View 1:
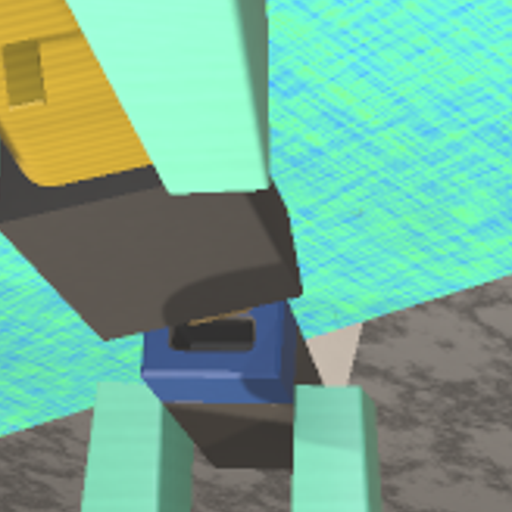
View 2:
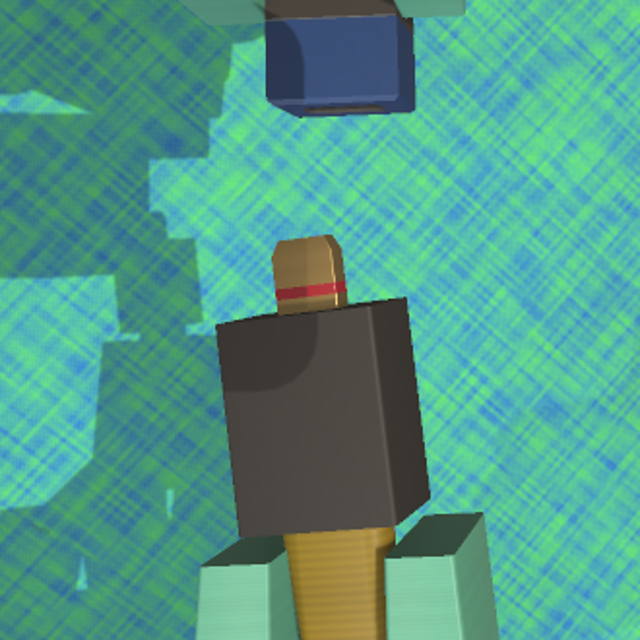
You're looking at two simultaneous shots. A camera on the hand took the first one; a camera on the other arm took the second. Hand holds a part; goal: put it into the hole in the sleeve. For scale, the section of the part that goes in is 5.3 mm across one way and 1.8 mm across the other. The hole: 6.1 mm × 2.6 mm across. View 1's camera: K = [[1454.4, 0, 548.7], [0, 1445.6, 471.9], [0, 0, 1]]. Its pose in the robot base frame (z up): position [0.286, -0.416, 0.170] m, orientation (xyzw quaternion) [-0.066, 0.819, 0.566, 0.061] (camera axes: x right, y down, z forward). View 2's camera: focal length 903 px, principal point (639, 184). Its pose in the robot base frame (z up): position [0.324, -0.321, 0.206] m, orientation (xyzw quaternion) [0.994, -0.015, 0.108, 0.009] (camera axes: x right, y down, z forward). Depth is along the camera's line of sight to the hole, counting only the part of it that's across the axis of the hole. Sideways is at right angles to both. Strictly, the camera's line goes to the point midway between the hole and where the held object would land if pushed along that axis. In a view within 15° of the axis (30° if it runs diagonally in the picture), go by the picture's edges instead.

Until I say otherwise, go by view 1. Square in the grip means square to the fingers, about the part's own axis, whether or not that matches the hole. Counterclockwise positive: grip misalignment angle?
+9°
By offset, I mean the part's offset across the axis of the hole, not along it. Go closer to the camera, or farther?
Farther.
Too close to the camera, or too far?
Too close.
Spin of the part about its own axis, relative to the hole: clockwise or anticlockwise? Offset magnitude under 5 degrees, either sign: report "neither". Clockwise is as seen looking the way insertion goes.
Anticlockwise
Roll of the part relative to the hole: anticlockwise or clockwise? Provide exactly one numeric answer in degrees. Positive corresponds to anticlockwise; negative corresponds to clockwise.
+13
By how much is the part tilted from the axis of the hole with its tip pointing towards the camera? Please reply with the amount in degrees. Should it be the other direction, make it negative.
+5
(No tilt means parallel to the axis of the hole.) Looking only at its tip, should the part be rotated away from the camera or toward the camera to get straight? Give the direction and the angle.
Away from the camera, 5°
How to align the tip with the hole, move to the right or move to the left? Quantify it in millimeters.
1.3 mm left
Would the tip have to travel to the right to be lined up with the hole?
No
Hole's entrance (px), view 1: (212, 332)
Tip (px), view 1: (220, 309)
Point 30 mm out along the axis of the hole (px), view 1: (102, 151)
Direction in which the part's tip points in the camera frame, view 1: [0.06, 0.29, 0.95]
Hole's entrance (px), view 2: (345, 109)
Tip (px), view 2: (304, 237)
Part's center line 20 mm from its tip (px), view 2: (333, 485)
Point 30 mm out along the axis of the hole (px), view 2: (354, 473)
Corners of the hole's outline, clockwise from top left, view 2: (303, 108), (377, 105), (385, 110), (313, 113)
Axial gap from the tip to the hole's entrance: 10.7 mm
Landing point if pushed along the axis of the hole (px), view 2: (302, 106)
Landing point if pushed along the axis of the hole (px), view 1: (248, 359)
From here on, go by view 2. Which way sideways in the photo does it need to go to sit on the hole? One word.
right
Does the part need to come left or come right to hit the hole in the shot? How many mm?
Right, 3.4 mm
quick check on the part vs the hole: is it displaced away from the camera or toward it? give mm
toward the camera, 1.2 mm
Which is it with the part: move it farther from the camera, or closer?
Move it farther from the camera, 1.2 mm.
